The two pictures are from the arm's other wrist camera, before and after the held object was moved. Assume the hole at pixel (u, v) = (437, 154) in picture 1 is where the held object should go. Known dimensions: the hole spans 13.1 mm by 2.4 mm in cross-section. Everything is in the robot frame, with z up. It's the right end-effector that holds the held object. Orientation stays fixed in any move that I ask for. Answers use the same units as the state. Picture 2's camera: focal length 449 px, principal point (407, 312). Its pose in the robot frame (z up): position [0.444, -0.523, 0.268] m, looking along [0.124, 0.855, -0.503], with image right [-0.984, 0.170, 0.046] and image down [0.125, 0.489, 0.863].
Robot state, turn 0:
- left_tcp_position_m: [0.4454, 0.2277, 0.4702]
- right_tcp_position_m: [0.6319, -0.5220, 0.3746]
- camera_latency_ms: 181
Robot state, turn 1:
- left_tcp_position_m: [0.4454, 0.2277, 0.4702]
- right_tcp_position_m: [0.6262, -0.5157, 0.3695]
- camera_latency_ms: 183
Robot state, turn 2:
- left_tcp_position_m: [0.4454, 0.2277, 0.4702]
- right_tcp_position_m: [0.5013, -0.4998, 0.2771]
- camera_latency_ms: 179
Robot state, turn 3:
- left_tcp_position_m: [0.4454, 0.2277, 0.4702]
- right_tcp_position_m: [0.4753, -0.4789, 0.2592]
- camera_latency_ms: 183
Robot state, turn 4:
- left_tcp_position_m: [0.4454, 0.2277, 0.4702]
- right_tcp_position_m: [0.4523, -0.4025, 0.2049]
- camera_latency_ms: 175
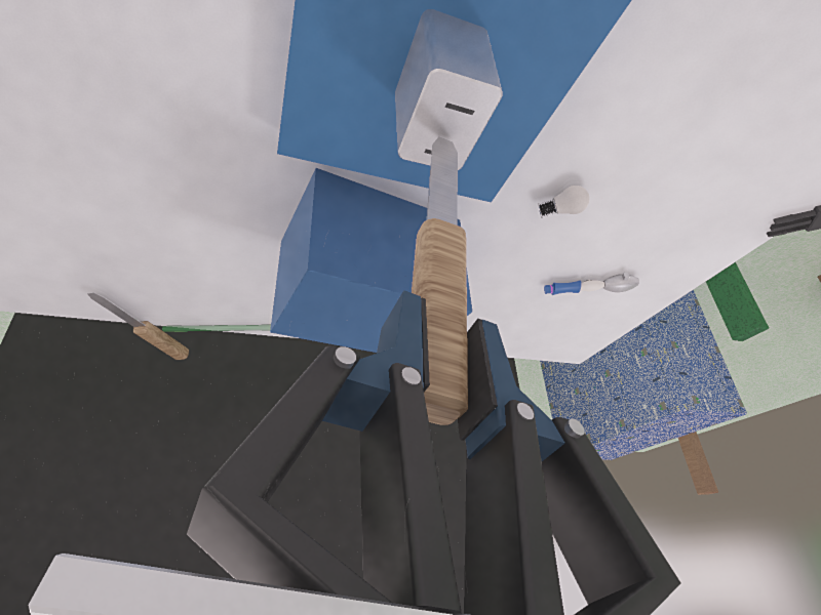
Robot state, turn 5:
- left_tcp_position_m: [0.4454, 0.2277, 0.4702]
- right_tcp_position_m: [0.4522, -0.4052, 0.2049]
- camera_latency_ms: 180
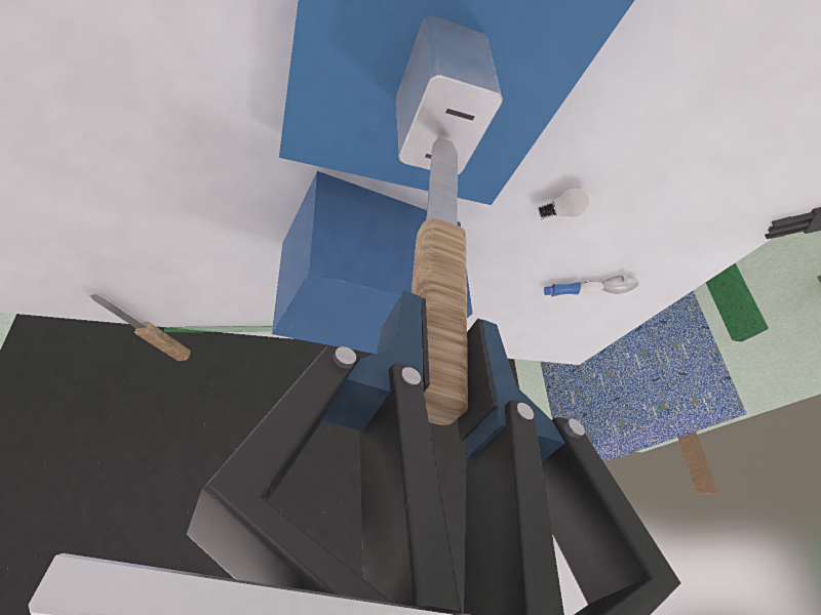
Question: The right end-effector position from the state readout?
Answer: [0.4522, -0.4052, 0.2049]
